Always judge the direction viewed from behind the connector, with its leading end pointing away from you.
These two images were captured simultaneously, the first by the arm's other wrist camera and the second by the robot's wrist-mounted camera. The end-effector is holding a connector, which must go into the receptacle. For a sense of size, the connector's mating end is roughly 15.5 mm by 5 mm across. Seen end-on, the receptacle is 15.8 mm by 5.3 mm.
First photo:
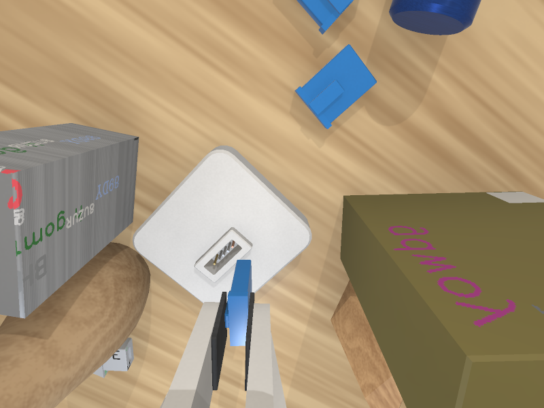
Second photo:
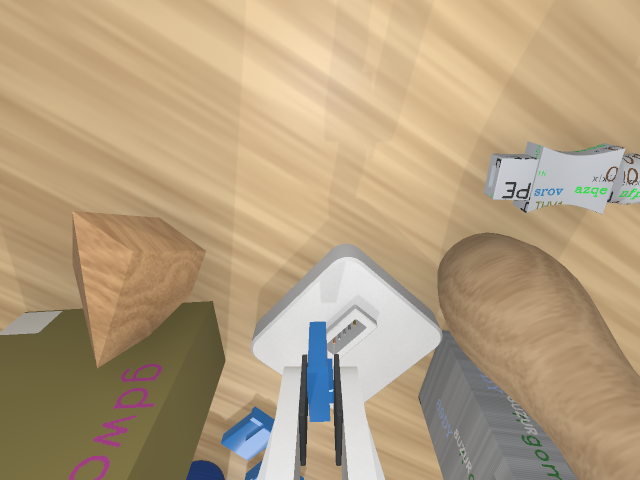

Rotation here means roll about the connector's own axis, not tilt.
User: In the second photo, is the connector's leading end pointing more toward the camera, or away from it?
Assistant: Away
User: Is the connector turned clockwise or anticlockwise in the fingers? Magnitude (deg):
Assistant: 2° anticlockwise
